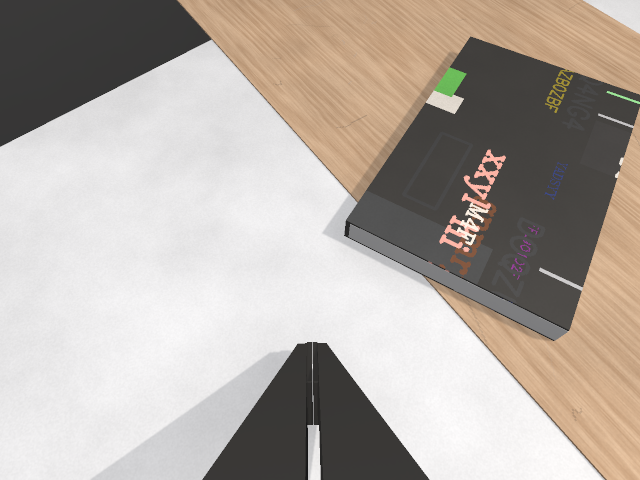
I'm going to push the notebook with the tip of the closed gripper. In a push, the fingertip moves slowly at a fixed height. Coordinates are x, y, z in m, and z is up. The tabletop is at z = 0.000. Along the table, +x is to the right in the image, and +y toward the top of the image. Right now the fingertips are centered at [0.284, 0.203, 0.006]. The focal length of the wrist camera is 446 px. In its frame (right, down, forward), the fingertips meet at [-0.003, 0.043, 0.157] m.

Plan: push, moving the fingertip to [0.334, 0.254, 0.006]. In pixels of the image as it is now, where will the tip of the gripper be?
[435, 237]

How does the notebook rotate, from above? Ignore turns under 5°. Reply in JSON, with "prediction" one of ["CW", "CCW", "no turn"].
{"prediction": "no turn"}
